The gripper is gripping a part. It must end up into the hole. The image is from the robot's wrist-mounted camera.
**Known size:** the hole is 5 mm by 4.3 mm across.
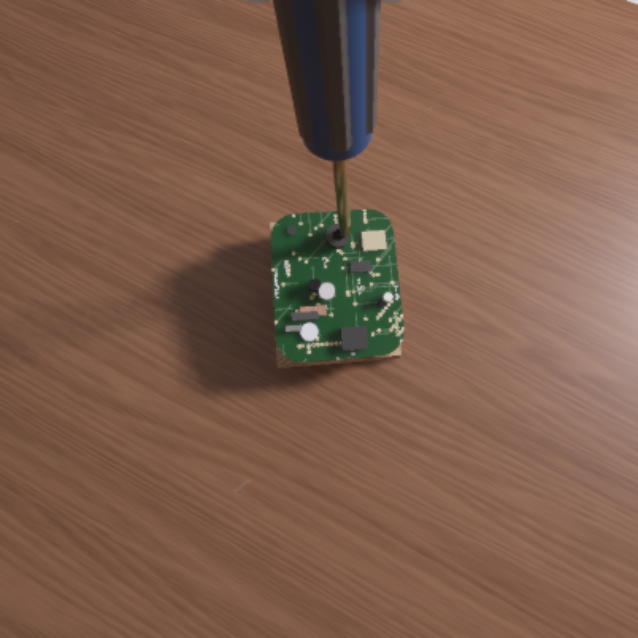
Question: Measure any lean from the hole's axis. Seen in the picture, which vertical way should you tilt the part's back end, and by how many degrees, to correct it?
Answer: Down, 10°
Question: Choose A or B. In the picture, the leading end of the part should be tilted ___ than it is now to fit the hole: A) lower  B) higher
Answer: B
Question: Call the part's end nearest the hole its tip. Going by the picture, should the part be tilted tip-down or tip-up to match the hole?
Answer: tip-up
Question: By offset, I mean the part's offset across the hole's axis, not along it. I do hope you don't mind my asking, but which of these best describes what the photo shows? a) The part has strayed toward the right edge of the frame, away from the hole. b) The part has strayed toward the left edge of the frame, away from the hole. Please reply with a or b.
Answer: a
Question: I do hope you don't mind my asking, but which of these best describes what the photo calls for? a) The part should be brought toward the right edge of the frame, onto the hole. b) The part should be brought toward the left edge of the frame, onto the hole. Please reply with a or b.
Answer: b
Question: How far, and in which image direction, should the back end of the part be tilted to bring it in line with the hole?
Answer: 6° to the right
